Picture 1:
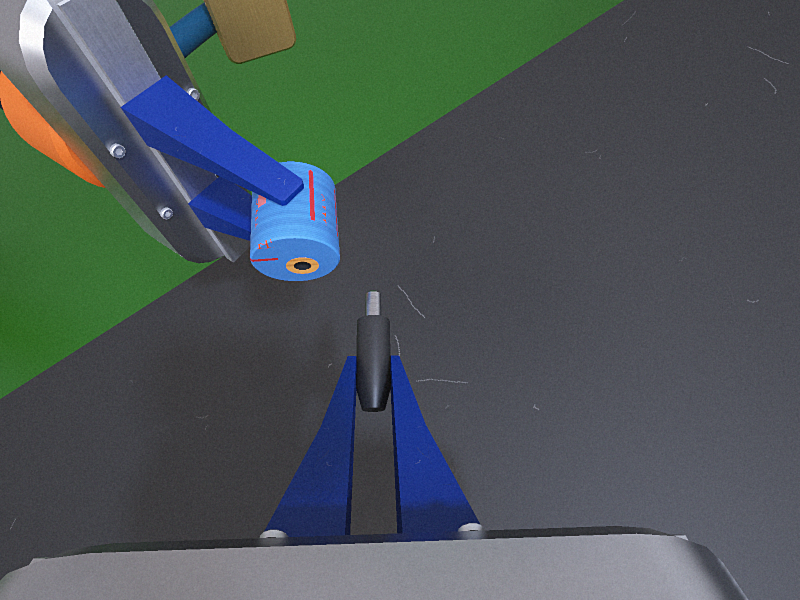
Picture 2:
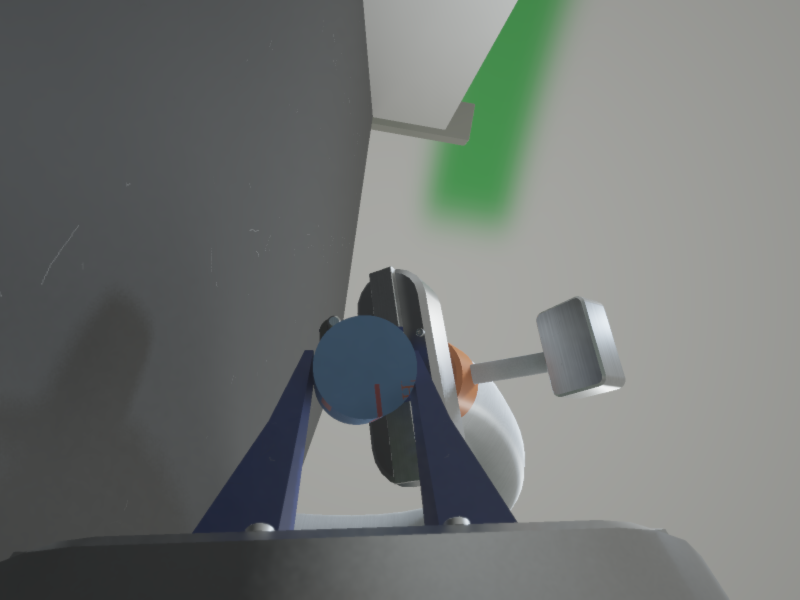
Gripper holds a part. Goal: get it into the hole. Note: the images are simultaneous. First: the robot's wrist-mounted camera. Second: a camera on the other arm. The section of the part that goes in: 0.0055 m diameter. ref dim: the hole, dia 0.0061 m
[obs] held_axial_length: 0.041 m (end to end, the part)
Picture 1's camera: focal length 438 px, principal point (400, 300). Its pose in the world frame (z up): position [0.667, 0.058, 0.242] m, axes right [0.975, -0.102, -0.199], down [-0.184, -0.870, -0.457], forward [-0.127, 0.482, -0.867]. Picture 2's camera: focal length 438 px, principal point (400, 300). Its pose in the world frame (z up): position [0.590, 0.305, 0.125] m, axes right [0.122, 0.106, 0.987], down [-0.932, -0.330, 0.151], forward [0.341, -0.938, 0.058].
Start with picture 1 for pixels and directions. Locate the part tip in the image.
(373, 292)
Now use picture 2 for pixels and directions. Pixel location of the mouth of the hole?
(347, 376)
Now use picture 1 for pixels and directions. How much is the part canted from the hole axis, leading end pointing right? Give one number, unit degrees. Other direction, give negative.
5
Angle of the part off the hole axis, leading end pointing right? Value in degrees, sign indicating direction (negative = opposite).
5
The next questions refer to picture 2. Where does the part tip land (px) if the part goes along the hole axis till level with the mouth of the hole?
(335, 312)
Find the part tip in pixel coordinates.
(334, 321)
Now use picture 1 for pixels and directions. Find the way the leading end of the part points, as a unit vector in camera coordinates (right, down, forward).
[-0.03, -0.90, 0.43]
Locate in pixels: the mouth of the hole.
(302, 265)
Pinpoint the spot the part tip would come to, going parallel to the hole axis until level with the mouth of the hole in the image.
(370, 264)
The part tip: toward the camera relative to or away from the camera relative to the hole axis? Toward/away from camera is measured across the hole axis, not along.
Away
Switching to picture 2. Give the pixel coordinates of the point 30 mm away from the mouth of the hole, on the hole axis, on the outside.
(342, 387)
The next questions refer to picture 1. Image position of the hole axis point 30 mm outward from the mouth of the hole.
(304, 345)
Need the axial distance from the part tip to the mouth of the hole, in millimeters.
12 mm
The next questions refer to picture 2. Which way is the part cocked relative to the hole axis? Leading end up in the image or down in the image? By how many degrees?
Up, 5 degrees
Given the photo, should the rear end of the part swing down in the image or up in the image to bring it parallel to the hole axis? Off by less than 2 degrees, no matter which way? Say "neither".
Up
